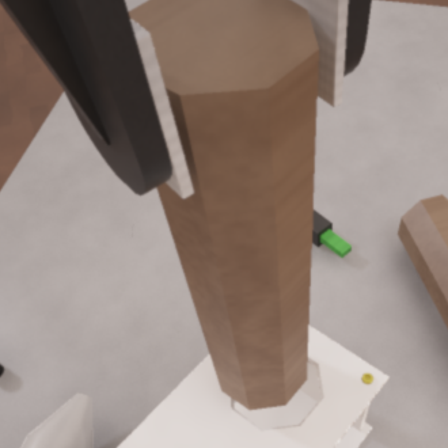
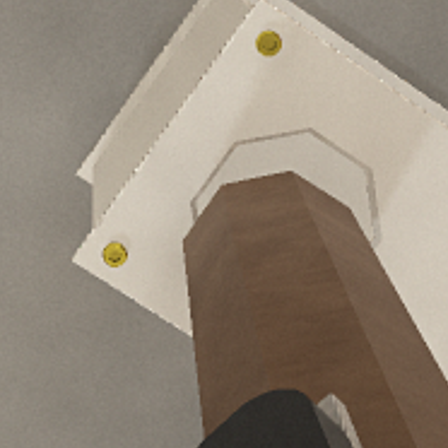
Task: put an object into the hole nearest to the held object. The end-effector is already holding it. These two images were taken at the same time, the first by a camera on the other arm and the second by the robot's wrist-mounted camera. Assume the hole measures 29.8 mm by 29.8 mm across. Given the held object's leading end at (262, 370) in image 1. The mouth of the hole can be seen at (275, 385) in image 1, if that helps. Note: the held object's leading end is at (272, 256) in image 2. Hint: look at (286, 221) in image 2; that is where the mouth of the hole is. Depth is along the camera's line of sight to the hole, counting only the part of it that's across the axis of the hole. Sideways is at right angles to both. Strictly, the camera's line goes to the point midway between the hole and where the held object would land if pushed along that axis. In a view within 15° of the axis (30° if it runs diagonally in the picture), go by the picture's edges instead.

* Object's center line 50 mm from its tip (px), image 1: (248, 270)
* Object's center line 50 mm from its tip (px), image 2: (314, 392)
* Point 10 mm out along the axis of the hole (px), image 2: (295, 242)
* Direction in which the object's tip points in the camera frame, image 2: [0.02, -0.22, 0.97]
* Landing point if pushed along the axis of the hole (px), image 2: (267, 245)
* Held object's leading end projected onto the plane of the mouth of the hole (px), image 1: (263, 377)
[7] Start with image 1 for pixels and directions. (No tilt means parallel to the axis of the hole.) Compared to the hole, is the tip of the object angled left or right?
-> Left.
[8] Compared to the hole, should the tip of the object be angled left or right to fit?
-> Right.
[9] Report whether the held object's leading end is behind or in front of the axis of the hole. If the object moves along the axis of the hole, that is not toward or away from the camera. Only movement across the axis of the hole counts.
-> Behind
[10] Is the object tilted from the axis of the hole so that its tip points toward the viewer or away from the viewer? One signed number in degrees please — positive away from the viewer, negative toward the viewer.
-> -1
